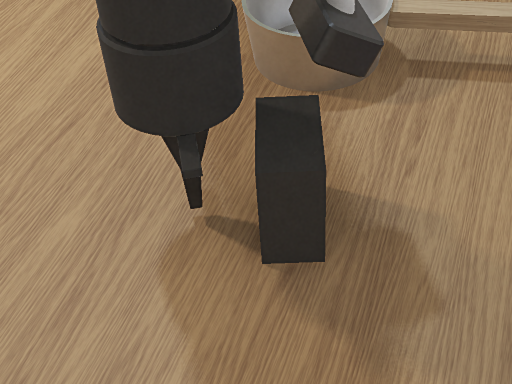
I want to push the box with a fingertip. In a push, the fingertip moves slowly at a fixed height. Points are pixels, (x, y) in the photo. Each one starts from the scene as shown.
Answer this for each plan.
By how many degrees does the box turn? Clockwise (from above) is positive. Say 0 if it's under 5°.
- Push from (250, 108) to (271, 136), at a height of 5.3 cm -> 0
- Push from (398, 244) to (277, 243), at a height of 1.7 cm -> 46
